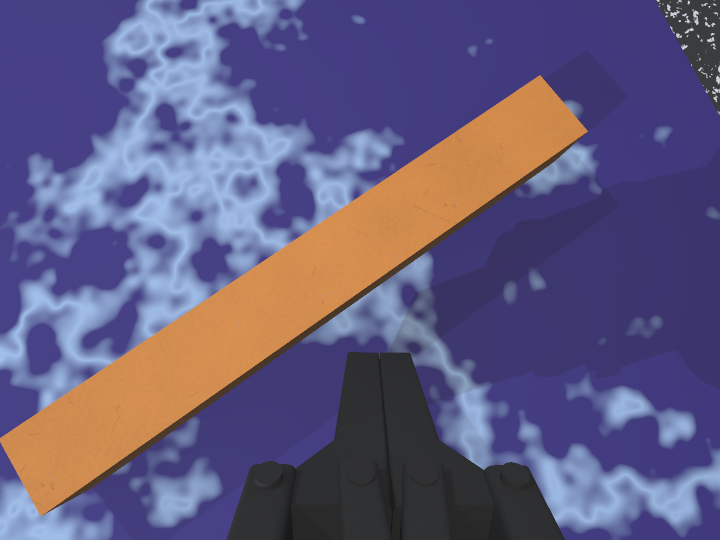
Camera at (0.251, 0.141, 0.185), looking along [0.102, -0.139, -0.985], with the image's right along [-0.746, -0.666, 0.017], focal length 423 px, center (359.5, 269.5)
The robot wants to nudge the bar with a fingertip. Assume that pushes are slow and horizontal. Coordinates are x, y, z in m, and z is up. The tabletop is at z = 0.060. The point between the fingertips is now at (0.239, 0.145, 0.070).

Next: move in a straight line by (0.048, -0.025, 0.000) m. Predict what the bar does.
It slides, and turns counterclockwise by about 15° (seen from above).
